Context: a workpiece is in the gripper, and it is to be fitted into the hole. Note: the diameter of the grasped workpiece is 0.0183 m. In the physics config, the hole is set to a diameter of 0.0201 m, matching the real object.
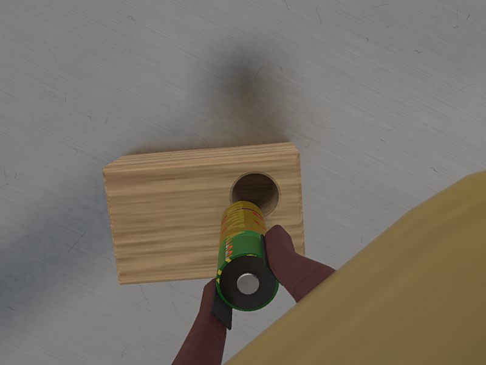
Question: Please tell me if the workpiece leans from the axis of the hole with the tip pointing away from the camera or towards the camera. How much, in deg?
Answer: 1° away
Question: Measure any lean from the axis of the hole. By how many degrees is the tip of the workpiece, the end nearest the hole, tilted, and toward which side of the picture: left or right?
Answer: 2° to the left
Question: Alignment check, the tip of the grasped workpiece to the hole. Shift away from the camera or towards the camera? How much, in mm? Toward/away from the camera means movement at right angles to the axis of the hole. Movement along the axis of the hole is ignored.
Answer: 10.5 mm towards
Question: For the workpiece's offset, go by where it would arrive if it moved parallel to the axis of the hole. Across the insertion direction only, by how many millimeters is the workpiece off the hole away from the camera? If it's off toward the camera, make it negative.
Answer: +10.5 mm
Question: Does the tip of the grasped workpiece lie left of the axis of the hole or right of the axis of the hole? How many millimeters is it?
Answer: 5.8 mm left
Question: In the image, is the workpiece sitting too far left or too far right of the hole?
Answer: Left
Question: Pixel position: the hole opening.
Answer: [255, 196]
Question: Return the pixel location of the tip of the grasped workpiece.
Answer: [242, 221]
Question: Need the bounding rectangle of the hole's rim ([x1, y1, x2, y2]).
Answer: [231, 173, 278, 219]
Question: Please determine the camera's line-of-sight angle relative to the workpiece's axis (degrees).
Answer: 16
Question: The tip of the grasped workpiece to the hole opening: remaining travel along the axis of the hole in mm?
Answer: Can't tell exactly when looking along the axis: probably 0 to 7 mm. A side view would settle it.
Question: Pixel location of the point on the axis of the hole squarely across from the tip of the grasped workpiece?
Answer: [255, 197]
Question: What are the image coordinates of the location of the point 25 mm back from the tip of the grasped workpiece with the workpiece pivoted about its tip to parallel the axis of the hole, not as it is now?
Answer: [242, 241]
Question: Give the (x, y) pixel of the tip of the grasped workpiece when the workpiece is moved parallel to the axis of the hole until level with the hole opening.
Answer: [242, 221]
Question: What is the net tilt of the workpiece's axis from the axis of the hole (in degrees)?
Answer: 2
